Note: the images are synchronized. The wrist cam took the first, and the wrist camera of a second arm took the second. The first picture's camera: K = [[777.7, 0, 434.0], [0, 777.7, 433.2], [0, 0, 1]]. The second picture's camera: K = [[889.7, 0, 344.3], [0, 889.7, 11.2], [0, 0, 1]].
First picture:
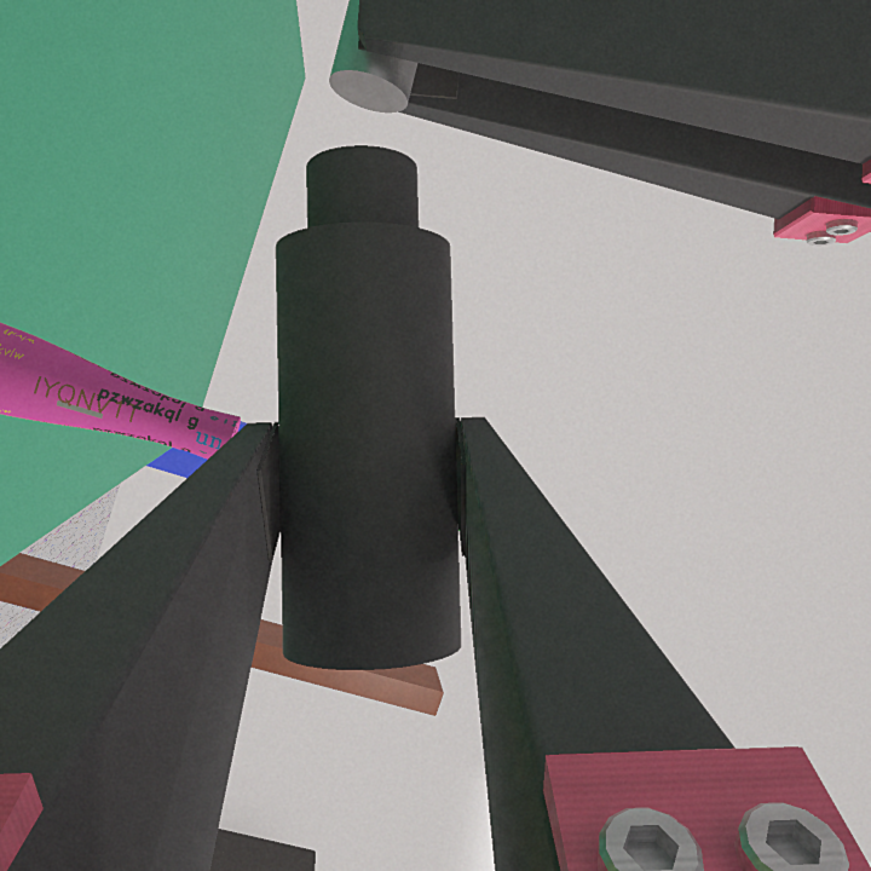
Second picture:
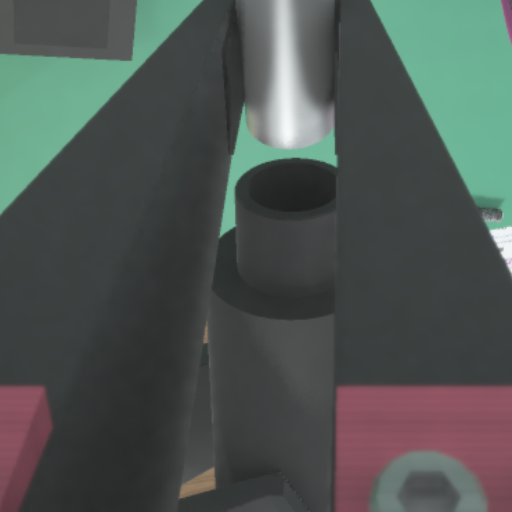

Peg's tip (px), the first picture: [368, 92]
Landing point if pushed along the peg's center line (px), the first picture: [379, 95]
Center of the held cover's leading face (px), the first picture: [362, 167]

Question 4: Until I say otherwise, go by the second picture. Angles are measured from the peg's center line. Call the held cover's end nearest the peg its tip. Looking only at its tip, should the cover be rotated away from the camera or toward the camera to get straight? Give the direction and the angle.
Toward the camera, 15°

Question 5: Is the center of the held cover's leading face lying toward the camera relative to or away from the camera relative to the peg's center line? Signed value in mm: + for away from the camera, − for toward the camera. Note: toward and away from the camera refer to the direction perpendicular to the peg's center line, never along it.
-2.1

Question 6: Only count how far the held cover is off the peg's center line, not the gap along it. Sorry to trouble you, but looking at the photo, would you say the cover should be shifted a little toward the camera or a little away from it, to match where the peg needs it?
away
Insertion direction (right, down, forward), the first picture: [0.24, -0.97, 0.03]
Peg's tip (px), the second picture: [291, 117]
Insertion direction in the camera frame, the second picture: [0.00, -0.82, -0.57]
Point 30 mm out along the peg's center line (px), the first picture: [328, 250]
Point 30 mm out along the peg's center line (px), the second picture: [296, 240]
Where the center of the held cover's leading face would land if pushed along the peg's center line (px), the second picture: [291, 126]
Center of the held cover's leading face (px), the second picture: [293, 186]

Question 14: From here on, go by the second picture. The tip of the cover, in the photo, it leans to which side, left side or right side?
right

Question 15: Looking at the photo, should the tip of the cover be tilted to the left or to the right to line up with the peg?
To the left.
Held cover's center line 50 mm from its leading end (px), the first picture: [368, 441]
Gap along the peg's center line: 13.7 mm
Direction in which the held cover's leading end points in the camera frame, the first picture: [-0.03, -1.00, 0.04]

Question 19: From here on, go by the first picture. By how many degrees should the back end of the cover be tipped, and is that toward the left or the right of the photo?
15°, toward the left.

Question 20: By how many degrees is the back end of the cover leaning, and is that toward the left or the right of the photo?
15°, toward the right.
